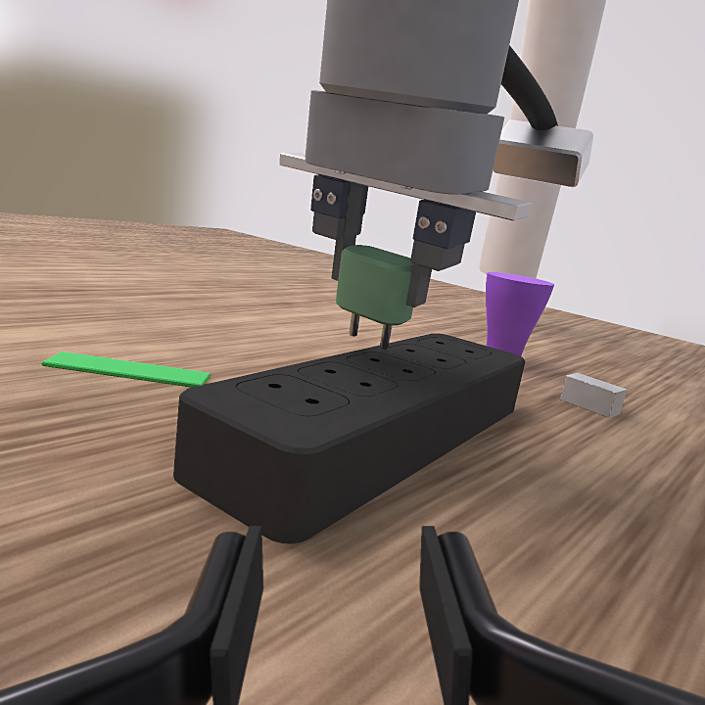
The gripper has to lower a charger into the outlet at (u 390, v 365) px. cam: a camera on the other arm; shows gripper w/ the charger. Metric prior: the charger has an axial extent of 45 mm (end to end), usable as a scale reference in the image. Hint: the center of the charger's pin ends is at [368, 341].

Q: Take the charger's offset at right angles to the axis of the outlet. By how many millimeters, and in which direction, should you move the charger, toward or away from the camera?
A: 13.2 mm toward the camera
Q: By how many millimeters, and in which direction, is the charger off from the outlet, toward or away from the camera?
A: 13.2 mm away from the camera
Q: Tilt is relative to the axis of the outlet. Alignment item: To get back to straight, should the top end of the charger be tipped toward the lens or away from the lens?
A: The top end should be tipped 9.6° away from the lens.
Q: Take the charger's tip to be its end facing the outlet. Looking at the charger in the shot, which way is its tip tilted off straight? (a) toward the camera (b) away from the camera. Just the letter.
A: b
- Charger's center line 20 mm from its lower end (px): [373, 304]
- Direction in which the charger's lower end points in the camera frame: [-0.12, 0.90, 0.42]
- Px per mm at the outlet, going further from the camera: 0.6
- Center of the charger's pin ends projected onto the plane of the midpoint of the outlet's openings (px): [366, 354]
